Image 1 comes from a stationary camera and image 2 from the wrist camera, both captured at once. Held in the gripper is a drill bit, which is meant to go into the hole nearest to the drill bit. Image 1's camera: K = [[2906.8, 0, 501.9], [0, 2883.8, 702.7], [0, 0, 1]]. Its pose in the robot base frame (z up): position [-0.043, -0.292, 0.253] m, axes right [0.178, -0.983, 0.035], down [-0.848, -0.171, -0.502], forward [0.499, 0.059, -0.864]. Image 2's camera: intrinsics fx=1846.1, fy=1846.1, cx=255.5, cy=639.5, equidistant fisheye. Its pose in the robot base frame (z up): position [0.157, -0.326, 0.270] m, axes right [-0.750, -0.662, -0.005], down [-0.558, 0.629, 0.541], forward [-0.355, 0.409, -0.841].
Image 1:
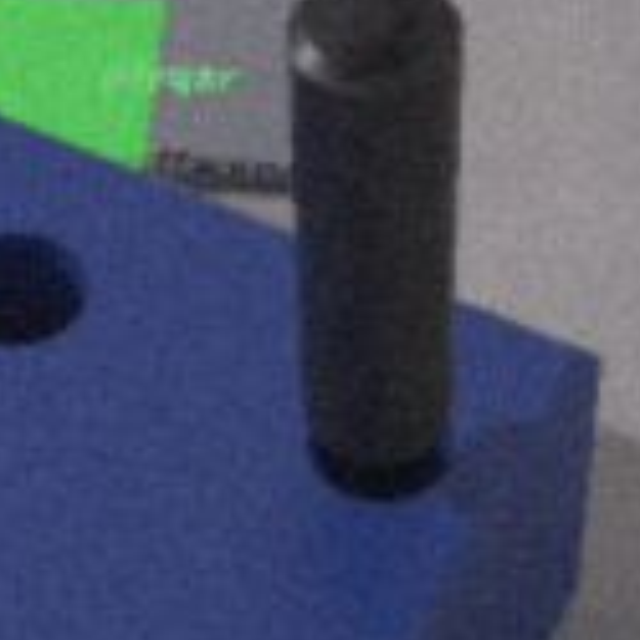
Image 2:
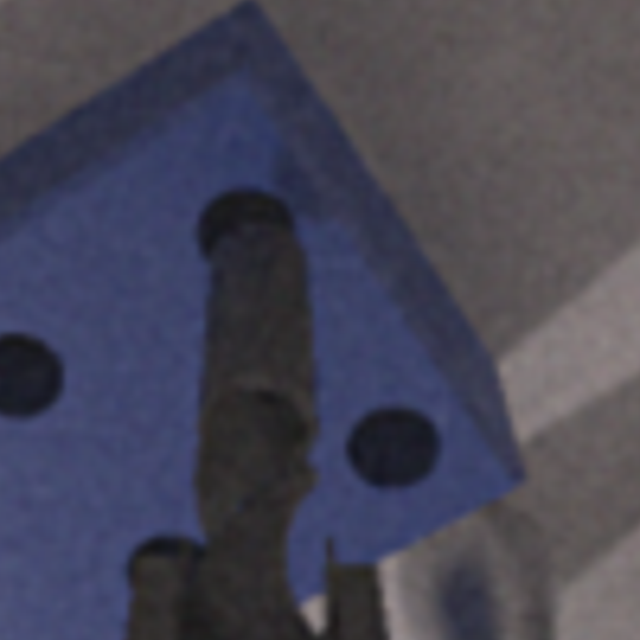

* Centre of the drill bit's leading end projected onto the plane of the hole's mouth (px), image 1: (377, 462)
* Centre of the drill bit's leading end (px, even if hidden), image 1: (376, 413)
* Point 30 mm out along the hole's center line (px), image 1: (381, 223)
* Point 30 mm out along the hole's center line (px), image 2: (243, 324)
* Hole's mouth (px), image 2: (246, 235)
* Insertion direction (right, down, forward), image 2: [0.01, -0.54, 0.84]
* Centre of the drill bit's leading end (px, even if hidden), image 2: (259, 266)
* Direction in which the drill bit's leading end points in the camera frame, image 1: [-0.03, 0.50, 0.86]
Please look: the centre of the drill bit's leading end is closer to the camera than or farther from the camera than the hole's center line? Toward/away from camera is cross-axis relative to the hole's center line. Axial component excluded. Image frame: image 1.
Closer
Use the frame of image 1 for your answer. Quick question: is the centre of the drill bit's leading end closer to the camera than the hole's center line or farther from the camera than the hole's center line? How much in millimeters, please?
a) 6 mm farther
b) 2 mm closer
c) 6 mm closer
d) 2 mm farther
b
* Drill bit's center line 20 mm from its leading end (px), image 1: (376, 266)
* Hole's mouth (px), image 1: (382, 441)
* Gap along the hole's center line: 7 mm
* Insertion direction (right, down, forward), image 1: [-0.03, 0.50, 0.86]
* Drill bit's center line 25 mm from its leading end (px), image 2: (258, 344)
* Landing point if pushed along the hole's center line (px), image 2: (259, 245)
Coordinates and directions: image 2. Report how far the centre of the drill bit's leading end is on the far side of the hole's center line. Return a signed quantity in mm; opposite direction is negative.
+1
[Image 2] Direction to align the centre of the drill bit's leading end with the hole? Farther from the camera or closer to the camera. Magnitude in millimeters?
1 mm closer
